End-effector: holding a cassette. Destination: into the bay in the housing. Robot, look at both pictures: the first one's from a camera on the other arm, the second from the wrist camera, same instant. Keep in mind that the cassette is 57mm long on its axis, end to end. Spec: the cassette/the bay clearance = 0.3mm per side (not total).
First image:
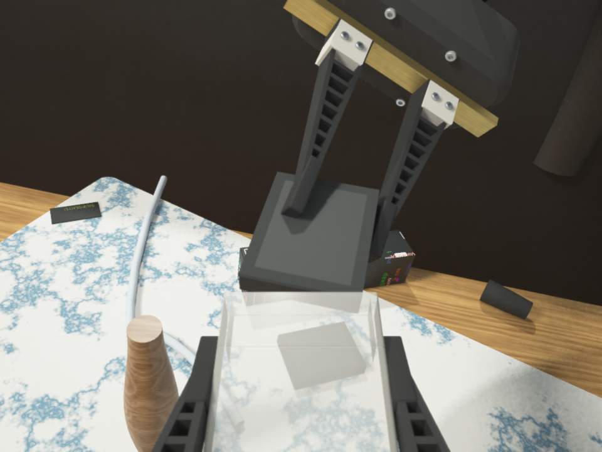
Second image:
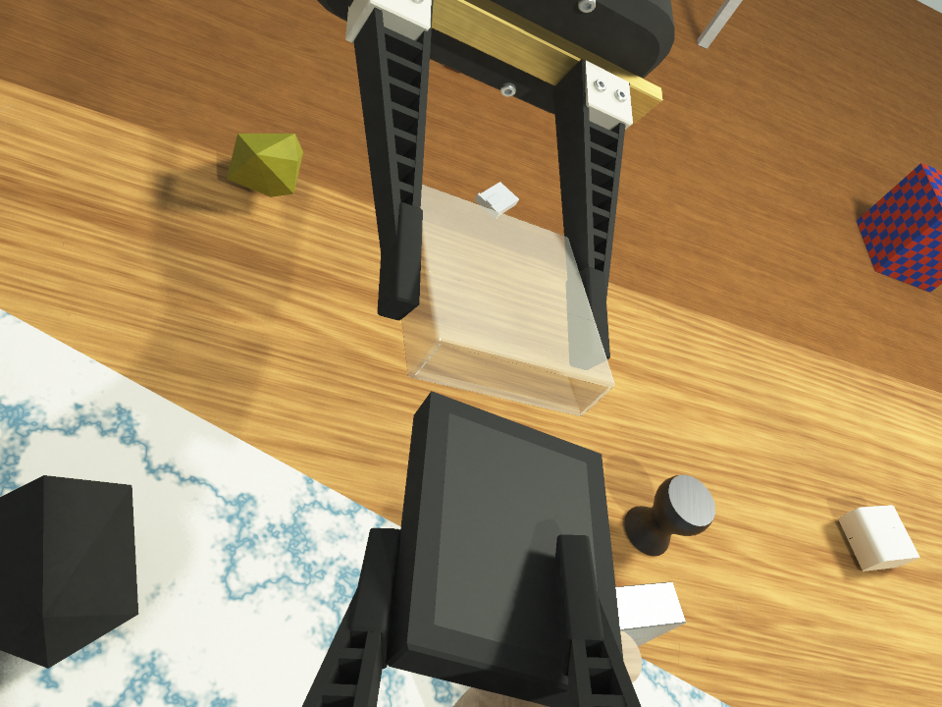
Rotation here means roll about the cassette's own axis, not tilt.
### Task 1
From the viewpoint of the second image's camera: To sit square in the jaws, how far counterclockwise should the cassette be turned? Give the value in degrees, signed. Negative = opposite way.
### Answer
27
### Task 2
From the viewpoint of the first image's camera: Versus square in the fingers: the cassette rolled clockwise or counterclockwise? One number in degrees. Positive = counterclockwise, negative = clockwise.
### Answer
27
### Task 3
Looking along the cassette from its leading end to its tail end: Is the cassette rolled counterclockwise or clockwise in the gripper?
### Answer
counterclockwise
